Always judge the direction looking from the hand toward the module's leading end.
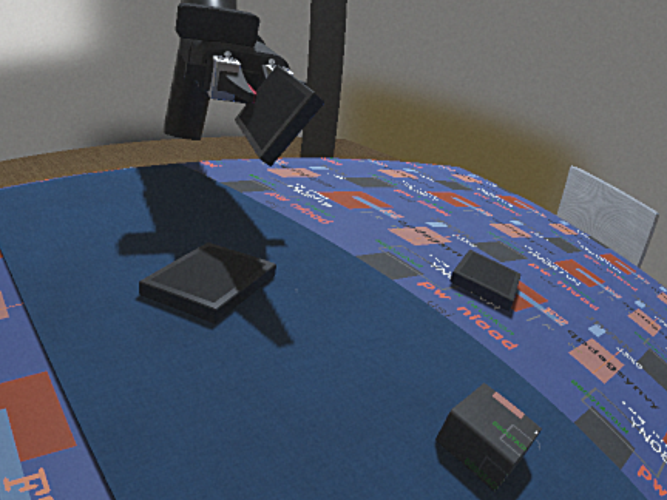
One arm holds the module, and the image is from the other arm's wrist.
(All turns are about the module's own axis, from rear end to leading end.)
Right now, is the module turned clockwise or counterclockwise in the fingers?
counterclockwise
